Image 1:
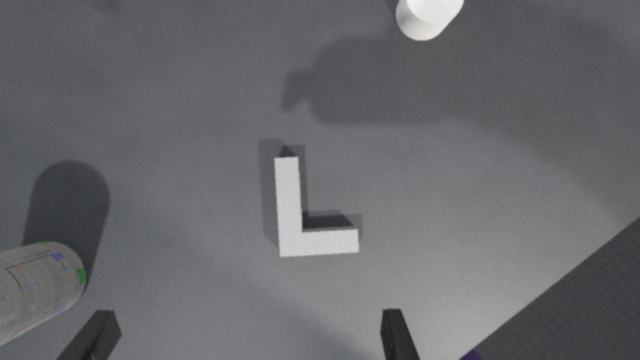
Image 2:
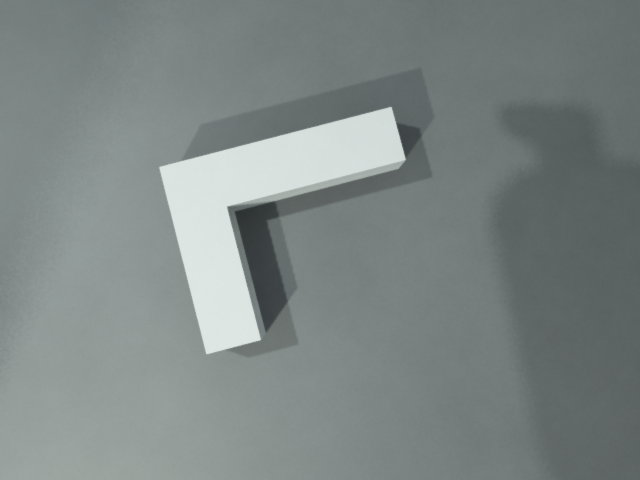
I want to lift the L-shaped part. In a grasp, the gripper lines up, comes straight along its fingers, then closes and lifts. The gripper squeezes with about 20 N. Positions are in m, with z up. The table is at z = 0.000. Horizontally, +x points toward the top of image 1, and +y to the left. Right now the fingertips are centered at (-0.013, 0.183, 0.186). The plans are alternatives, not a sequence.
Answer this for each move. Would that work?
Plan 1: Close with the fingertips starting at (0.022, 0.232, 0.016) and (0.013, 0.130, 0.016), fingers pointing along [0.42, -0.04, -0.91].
Yes.
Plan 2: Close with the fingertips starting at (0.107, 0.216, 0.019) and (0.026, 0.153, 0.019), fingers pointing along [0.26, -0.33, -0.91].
No.
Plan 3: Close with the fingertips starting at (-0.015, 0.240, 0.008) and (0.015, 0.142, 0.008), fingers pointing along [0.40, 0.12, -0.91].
Yes.
